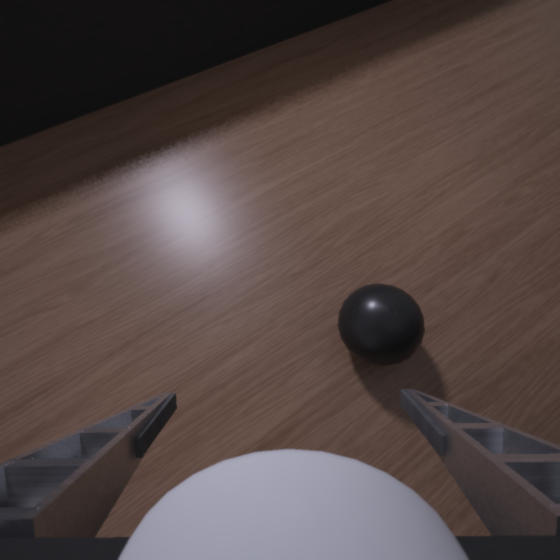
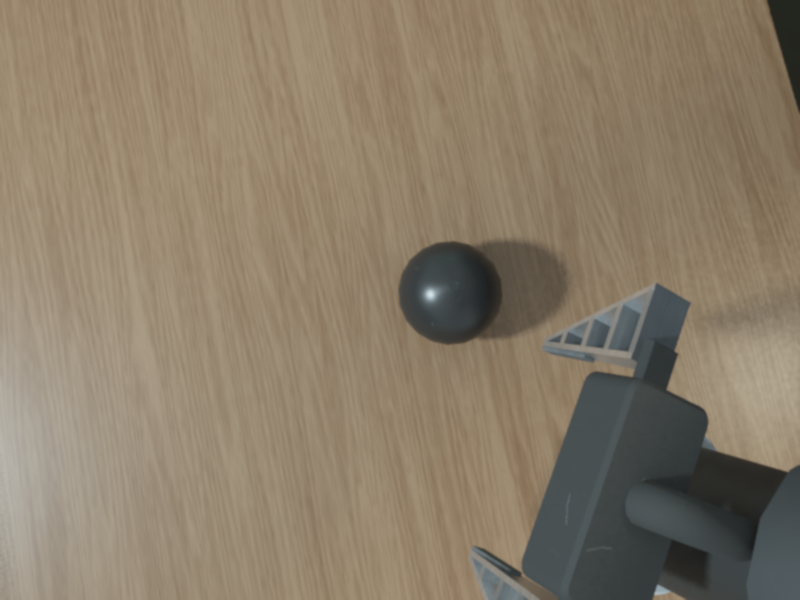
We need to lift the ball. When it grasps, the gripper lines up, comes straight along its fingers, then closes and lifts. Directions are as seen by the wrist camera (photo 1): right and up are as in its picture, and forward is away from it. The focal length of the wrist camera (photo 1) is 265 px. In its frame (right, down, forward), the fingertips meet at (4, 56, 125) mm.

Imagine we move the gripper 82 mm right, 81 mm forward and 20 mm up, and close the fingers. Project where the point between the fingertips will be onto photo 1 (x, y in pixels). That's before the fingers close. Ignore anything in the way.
(390, 326)

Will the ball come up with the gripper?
Yes

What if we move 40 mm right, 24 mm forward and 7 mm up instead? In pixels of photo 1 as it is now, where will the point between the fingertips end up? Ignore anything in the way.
(356, 366)

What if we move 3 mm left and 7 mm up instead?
(281, 383)

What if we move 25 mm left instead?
(233, 399)

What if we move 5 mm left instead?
(276, 399)

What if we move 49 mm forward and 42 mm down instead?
(285, 429)

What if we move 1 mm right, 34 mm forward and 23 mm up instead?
(287, 335)

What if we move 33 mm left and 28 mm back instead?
(201, 432)

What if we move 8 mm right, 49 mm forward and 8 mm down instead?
(297, 377)
